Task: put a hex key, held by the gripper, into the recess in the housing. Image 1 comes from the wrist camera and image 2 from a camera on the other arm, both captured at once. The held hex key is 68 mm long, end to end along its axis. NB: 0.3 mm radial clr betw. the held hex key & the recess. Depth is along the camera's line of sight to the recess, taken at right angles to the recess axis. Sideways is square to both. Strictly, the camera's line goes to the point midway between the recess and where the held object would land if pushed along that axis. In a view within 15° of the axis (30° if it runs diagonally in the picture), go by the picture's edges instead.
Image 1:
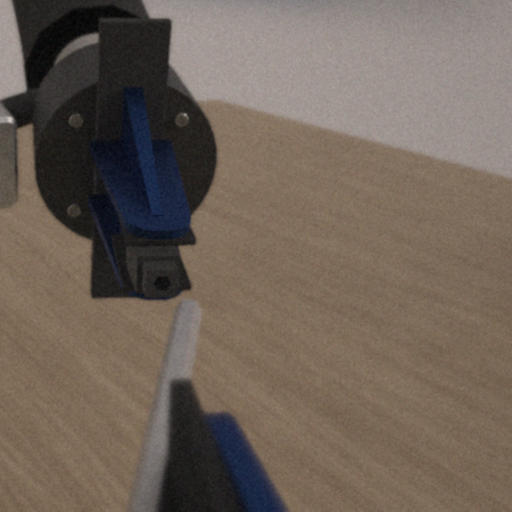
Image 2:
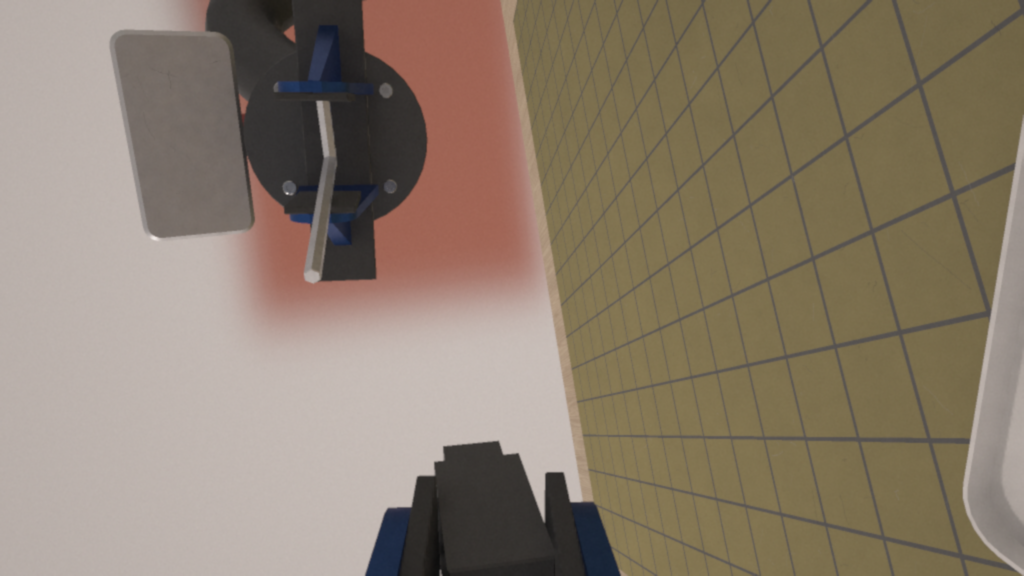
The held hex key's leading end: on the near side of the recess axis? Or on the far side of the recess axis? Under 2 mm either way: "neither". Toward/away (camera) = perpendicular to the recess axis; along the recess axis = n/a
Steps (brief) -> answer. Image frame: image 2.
Image 2: leading end at (312, 276), recess at (471, 470)
Image 1: leading end at (188, 309), recess at (162, 283)
Let g be the gap along the axis, d the offset away from image 2's camera, and s the offset to the right in image 2
s ≈ -27.9 mm
In image 2 it looks 48.4 mm out along the axis: 0.54 g - 0.8 d - 0.25 s = 48.4
In image 1 it looks 2.1 mm across the axis (right is positive): 0.96 d - 0.29 s = 2.1
Solving: g = 67.5 mm, d = -6.2 mm
Answer: Near side
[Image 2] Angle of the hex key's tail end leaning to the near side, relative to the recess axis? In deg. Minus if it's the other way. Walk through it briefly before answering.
Leading end at (312, 276)
50 mm back along its center line: (327, 181)
If it were straight, that would be at (331, 232)
The difference has a component of 51.6 px to the near side
At about 3.43 px/mm, that's 51.6 / 3.43 = 15.0 mm
Its tail end leans asin(15.0 / 50) = 17° that way, so its leading end points to the far side
Answer: 17
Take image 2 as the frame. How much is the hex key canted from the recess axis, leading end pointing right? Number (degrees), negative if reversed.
2
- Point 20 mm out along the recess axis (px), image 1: (178, 321)
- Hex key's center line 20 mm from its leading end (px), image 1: (173, 380)
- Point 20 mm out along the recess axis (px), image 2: (456, 402)
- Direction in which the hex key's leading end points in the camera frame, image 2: [0.17, 0.56, -0.81]
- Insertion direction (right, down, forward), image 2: [0.18, 0.28, -0.94]
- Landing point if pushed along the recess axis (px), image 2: (249, 422)
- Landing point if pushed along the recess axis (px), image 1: (126, 180)
